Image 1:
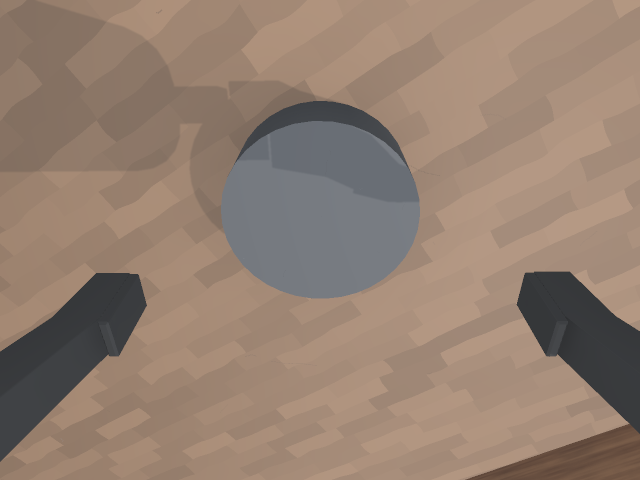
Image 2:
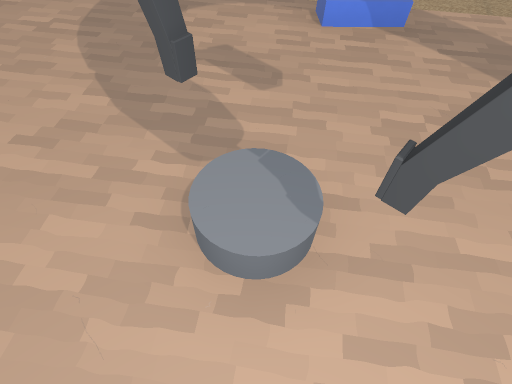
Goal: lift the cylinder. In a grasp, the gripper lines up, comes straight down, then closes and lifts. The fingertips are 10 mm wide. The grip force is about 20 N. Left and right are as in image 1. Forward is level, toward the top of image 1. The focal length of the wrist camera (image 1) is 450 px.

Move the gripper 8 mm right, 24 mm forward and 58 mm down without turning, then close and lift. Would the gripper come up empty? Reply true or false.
true

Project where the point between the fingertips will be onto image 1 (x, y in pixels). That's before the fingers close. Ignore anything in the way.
(353, 130)
